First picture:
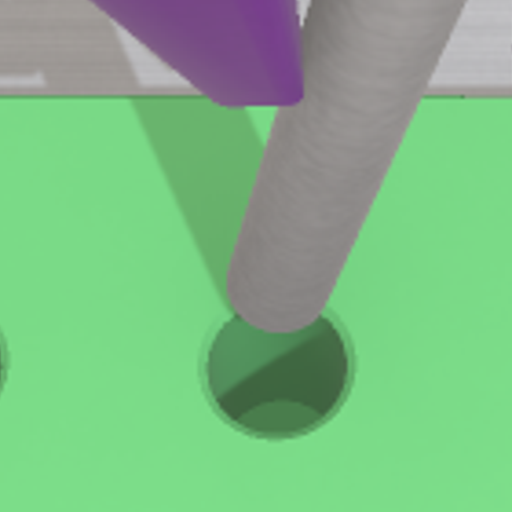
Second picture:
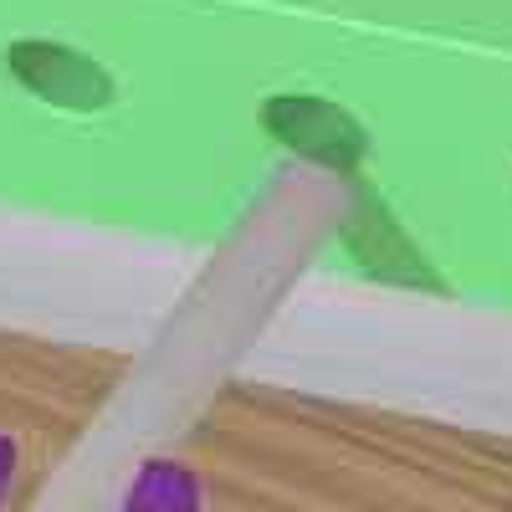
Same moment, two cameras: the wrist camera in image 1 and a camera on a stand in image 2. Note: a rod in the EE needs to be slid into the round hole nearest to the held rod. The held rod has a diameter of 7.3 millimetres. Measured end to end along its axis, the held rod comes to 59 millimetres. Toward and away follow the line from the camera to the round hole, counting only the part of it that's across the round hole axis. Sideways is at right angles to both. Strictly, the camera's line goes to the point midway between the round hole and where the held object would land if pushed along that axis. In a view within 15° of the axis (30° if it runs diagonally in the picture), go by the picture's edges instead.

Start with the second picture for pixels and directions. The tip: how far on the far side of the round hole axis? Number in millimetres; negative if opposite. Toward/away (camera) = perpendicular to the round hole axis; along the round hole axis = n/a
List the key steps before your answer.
The second picture: tip at x=314, y=186, round hole at x=315, y=134
The first picture: tip at x=278, y=283, round hole at x=277, y=363
Let g be the gap along the axis, d the offset away from the second picture's camera, and s the offset to the right in the second picture
s ≈ 1.9 mm
In the second picture it looks 4.1 mm out along the axis: 0.83 g + 0.56 d = 4.1
In the first picture it looks 5.5 mm out along the axis: 0.32 g + 0.86 d + 0.39 s = 5.5
Solving: g = 1.6 mm, d = 4.9 mm
Final answer: +4.9
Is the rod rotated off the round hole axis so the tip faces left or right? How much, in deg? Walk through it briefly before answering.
Tip at x=314, y=186
30 mm back along its center line: x=128, y=442
If it were straight, that would be at x=178, y=457
The difference has a component of 50.9 px left
At about 12.12 px/mm, that's 50.9 / 12.12 = 4.2 mm
Its rear end leans asin(4.2 / 30) = 8° that way, so its tip points right
Final answer: 8° right
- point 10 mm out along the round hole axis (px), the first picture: x=275, y=312
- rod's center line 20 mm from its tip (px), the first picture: x=325, y=161
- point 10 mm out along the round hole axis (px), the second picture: x=271, y=222
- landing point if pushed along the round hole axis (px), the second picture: x=321, y=171
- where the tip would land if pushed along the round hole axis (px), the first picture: x=278, y=292
